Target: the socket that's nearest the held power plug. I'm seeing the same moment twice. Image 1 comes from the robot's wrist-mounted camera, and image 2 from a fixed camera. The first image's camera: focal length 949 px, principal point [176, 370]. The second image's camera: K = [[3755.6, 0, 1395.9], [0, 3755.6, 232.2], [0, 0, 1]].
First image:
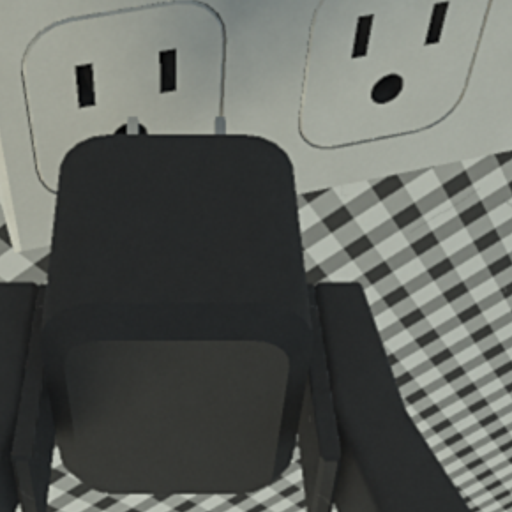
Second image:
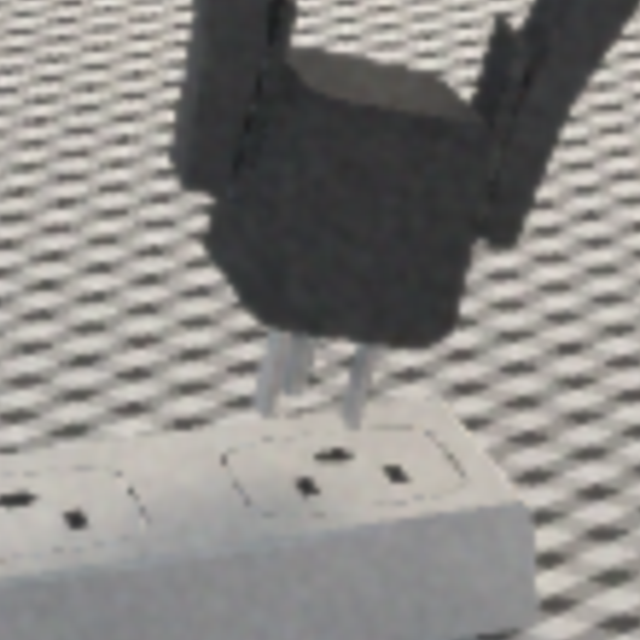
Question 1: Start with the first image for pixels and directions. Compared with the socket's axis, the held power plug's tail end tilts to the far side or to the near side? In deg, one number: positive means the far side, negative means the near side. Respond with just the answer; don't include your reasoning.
-6
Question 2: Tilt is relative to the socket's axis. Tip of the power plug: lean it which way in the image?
Left
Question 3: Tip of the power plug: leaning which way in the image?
Right
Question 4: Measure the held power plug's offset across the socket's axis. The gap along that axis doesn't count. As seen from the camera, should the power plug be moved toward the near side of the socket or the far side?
near
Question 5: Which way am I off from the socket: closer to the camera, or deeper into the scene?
Deeper into the scene.
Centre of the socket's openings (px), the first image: [128, 107]
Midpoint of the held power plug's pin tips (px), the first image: [176, 159]
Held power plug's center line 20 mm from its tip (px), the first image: [176, 253]
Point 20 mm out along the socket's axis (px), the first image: [164, 192]
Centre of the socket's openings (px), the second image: [343, 469]
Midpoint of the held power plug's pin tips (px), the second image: [297, 406]
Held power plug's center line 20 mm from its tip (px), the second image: [329, 275]
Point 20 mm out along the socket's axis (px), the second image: [335, 337]
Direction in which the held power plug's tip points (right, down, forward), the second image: [-0.28, 0.95, 0.16]
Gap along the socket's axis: 8.8 mm
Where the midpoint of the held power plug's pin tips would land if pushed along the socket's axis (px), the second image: [300, 464]
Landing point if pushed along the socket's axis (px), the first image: [160, 124]
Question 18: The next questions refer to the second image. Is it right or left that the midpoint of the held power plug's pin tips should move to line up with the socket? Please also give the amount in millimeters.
5.9 mm right
